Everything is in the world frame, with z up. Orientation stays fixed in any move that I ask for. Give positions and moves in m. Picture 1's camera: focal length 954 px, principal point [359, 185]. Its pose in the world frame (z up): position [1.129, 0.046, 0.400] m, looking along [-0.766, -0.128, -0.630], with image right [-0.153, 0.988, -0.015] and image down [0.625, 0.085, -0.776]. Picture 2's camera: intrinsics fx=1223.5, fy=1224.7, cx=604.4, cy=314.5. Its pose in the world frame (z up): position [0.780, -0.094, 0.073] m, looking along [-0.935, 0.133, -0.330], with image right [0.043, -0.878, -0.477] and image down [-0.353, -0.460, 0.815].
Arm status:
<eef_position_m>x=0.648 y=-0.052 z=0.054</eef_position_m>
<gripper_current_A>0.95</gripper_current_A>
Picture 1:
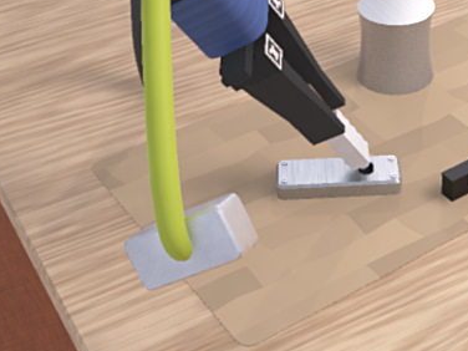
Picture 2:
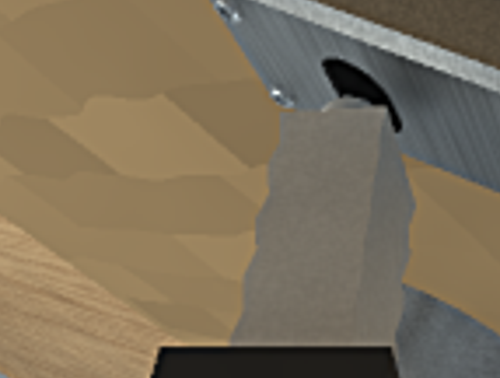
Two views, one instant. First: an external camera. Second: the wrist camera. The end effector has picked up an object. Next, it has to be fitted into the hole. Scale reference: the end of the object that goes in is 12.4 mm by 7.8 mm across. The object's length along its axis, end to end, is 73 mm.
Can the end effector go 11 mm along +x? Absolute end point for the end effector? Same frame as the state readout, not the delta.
x=0.659 y=-0.052 z=0.054
